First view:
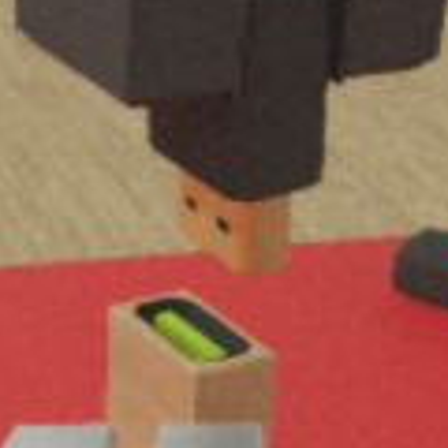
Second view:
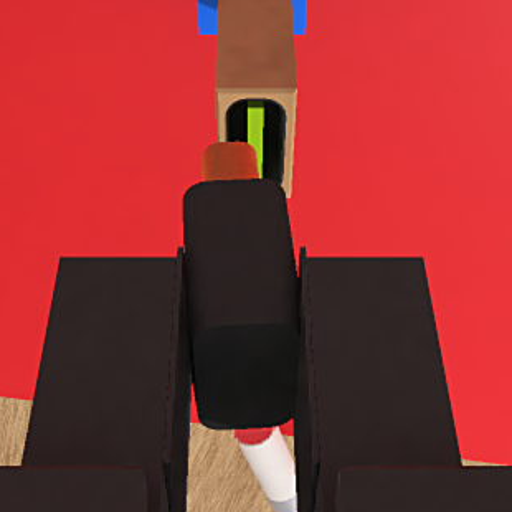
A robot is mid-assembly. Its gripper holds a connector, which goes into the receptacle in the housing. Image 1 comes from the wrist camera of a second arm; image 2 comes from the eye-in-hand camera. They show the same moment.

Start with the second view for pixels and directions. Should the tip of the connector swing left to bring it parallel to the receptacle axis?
no
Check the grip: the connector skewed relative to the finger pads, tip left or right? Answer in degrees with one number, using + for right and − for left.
-4
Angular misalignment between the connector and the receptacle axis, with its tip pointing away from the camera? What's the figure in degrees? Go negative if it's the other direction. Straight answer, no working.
1
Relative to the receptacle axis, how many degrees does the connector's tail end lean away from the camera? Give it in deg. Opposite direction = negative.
-1
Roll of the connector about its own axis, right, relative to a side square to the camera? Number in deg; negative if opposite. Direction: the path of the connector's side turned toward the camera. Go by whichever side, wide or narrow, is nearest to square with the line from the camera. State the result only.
3
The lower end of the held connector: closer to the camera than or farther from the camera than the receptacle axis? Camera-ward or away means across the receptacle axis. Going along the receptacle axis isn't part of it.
closer
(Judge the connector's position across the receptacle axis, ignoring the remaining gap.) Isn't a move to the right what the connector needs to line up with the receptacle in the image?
Yes
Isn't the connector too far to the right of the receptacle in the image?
No
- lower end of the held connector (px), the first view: (232, 245)
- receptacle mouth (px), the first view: (191, 328)
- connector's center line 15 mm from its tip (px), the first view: (234, 115)
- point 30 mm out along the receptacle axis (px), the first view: (205, 68)
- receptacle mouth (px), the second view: (255, 148)
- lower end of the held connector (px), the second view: (229, 188)
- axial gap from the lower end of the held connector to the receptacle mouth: 10.4 mm
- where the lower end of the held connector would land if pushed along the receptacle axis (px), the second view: (230, 136)
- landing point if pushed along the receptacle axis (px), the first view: (226, 330)
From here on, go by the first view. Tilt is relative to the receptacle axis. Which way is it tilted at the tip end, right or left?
right
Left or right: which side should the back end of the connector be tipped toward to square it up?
Right
